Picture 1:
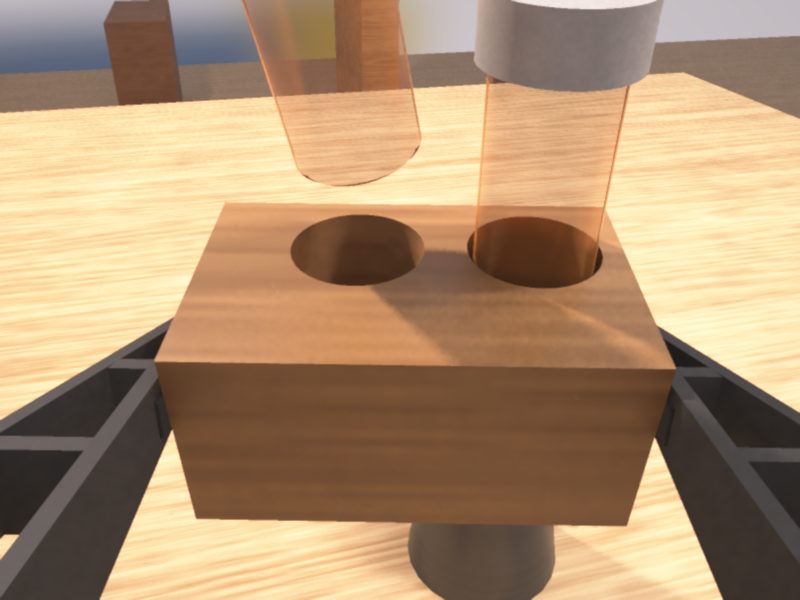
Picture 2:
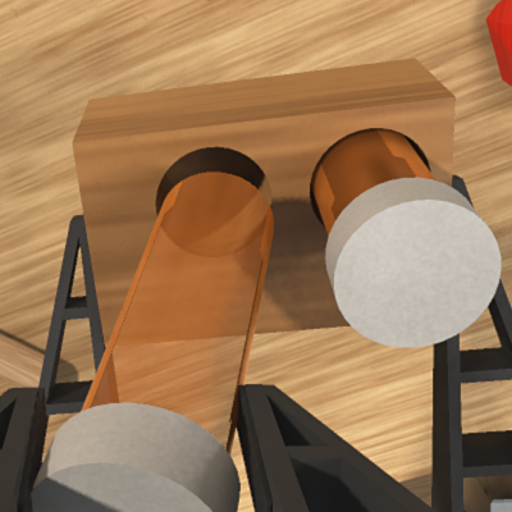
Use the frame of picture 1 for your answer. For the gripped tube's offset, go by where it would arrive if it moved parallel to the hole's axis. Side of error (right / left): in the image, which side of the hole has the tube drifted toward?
Right
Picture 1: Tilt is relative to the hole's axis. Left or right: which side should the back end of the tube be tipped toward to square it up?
Right
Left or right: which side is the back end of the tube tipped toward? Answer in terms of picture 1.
Left
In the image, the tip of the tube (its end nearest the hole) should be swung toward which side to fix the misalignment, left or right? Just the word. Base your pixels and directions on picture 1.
left
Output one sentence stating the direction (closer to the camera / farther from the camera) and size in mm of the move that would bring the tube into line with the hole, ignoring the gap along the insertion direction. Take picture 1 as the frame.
Move it 2.4 mm closer to the camera.
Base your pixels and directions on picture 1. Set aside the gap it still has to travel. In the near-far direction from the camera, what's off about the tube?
It's too far from the camera.
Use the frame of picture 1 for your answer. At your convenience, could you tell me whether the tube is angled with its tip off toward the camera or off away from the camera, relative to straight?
Away
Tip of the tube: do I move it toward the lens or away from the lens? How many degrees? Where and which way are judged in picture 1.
Toward the lens, 7°
